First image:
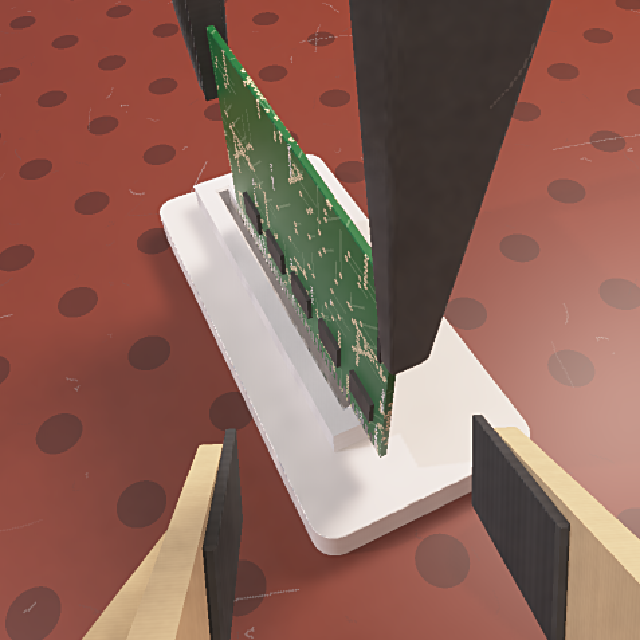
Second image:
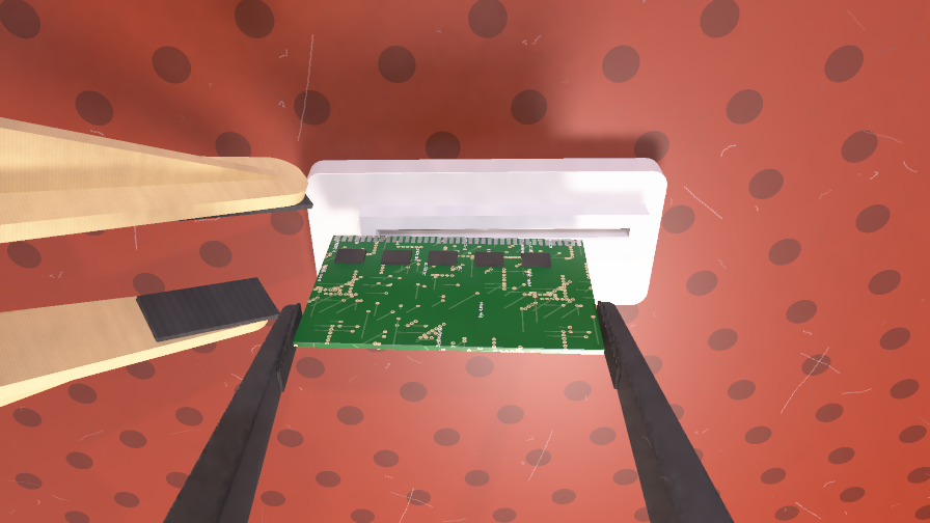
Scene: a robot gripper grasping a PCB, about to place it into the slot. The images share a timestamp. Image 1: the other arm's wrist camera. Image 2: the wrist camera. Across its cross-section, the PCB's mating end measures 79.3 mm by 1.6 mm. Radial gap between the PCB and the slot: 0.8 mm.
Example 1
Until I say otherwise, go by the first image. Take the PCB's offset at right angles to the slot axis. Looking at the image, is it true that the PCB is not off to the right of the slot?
No
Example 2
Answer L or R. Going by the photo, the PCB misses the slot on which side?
R
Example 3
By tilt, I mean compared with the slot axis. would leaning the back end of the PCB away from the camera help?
yes
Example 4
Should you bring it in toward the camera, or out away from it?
Out away from it
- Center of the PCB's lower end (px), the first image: (302, 317)
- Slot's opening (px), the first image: (278, 281)
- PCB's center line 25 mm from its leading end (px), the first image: (296, 246)
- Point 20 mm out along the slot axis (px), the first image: (269, 223)
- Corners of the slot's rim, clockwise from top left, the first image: (217, 191), (228, 187), (357, 399), (344, 405)
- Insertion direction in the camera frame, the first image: [0.06, 0.63, 0.78]
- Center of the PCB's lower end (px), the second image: (457, 239)
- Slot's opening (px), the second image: (504, 234)
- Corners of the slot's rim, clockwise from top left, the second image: (378, 231), (629, 229), (628, 238), (379, 240)
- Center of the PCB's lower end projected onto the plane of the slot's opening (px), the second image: (457, 235)
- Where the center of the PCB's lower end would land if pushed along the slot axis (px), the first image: (303, 322)
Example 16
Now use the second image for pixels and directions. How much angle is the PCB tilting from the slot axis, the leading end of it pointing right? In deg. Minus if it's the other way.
3
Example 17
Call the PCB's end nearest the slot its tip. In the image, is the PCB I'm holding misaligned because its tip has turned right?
Yes
